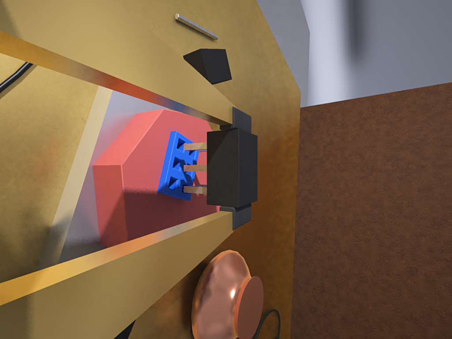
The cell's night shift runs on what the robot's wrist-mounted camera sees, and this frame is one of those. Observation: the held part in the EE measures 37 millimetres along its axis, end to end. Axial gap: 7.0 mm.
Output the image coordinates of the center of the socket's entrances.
(183, 167)

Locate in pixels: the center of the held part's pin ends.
(192, 168)

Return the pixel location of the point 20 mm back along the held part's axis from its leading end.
(221, 168)

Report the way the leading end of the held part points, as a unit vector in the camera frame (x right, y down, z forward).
[-0.87, 0.00, 0.49]

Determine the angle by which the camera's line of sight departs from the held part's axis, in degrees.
53

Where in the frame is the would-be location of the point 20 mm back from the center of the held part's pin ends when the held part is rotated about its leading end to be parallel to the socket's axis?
(221, 168)

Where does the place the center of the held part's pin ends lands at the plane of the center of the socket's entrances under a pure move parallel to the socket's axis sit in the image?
(183, 168)

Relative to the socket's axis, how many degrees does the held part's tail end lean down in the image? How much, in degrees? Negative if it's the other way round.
0

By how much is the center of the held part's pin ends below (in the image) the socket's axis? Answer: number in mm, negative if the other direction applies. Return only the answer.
1

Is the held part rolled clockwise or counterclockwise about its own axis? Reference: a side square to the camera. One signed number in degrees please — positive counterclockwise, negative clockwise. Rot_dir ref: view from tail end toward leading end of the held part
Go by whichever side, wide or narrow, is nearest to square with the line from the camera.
0

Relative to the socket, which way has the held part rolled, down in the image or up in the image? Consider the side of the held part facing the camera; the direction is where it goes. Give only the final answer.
Down

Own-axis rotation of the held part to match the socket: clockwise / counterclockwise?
Clockwise
